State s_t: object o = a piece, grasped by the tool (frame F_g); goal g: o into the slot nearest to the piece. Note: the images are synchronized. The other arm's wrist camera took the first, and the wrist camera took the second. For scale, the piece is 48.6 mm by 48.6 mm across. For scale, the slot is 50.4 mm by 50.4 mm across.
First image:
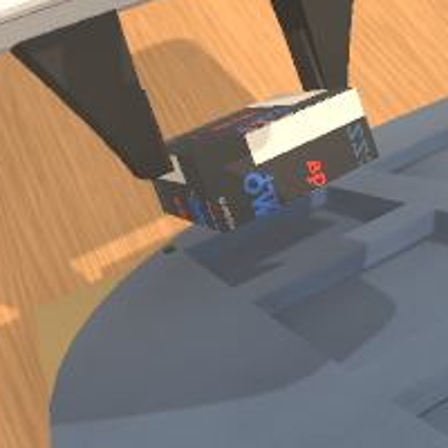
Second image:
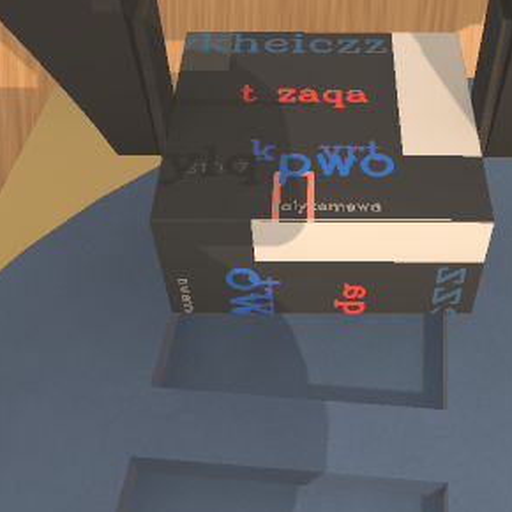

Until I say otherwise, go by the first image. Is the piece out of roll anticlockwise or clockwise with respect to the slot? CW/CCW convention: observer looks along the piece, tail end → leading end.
anticlockwise
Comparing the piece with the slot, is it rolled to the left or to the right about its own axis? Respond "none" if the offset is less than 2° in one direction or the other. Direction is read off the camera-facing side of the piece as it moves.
right
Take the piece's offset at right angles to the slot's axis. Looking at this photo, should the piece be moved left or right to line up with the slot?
It should be moved right.
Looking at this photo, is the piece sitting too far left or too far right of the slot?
It's sitting too far left.
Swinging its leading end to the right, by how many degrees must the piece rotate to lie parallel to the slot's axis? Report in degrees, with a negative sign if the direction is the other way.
0
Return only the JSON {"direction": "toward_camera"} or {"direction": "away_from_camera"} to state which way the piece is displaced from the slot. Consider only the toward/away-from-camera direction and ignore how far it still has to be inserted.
{"direction": "away_from_camera"}
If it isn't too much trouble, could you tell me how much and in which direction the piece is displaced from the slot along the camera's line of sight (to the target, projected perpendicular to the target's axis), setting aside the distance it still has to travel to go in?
8.2 mm away from the camera
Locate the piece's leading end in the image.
[265, 187]
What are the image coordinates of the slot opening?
[286, 229]
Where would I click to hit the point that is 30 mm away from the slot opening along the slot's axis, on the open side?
[249, 129]
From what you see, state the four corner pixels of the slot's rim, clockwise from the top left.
[181, 250], [326, 185], [406, 203], [232, 288]
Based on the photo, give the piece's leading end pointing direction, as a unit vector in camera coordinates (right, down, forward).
[0.33, 0.94, 0.06]
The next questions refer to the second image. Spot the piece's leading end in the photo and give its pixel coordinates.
[322, 211]
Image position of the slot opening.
[312, 286]
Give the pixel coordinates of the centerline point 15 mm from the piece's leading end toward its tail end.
[322, 142]
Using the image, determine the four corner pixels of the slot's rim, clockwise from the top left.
[204, 188], [445, 204], [447, 410], [149, 386]
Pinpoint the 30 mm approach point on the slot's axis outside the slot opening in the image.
[310, 156]
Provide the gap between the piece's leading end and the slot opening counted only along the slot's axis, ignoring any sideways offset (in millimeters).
11.4
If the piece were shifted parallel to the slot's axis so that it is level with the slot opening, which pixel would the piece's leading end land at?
[322, 255]
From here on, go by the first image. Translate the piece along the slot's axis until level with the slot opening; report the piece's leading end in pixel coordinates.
[279, 224]
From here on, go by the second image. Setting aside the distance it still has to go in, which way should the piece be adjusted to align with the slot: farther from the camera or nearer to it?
Nearer
